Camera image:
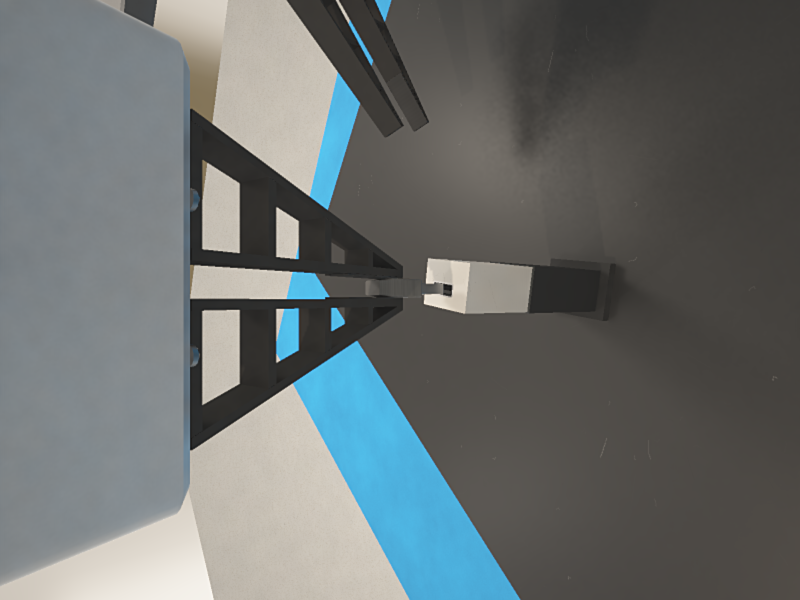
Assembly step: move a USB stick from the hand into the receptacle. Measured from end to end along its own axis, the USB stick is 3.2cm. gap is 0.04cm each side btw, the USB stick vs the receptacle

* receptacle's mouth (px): [442, 289]
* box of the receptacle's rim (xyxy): [433, 281, 452, 296]
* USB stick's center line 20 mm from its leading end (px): [396, 288]
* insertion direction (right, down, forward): [0.81, 0.00, 0.59]
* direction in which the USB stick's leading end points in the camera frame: [0.84, 0.01, 0.54]
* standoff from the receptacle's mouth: 5.4 mm
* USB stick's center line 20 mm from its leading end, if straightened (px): [398, 288]
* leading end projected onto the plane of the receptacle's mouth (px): [444, 289]
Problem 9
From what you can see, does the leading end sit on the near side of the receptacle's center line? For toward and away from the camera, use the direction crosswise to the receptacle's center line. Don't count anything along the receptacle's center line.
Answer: yes
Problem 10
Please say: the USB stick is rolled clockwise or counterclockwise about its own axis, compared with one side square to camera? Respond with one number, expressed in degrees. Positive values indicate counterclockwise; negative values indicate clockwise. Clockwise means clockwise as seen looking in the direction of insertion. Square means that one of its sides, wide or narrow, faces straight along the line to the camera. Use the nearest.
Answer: +2.0
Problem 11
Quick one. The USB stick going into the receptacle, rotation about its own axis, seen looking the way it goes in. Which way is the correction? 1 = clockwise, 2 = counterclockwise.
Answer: 1
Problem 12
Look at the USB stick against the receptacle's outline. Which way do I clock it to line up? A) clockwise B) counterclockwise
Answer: A
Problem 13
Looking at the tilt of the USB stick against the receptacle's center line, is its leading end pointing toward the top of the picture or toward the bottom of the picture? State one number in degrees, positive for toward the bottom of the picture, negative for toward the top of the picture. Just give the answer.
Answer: +0.4
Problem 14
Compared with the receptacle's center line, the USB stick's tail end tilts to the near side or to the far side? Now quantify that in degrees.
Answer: 3.0° to the far side
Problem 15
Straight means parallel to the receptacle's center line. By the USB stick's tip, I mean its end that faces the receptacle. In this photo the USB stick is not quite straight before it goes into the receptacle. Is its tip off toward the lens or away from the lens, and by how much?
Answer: Toward the lens, 3.0°
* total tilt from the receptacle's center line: 3.0°
